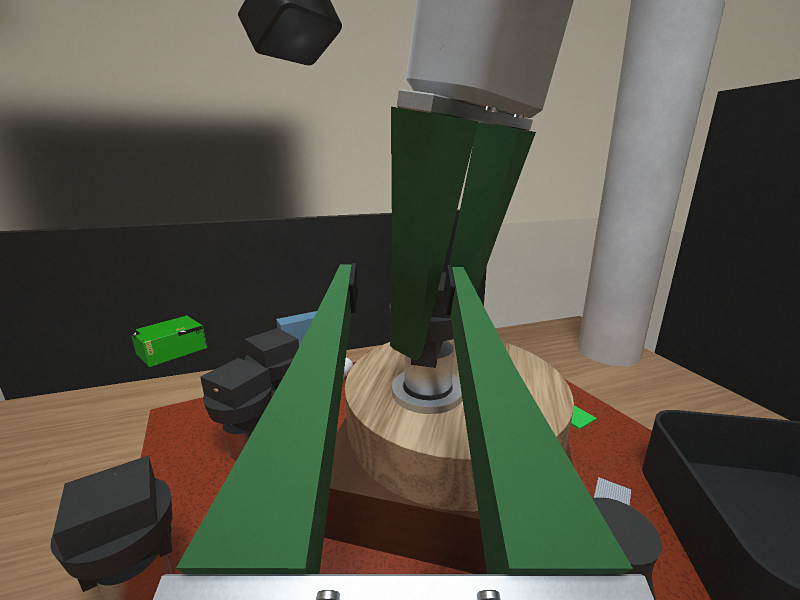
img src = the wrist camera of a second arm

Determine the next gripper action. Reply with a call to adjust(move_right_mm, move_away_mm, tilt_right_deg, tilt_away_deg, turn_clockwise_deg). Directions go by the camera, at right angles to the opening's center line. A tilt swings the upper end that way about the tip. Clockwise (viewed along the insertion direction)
adjust(-0.2, 0.0, 0, 0, 0)
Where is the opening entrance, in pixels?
[427, 385]
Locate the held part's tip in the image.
[428, 382]
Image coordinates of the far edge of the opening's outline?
[428, 373]
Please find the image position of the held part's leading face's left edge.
[405, 382]
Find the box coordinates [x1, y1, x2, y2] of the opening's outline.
[403, 373, 452, 399]
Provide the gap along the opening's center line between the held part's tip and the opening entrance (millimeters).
1.9
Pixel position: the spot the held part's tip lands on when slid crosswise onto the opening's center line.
[427, 382]
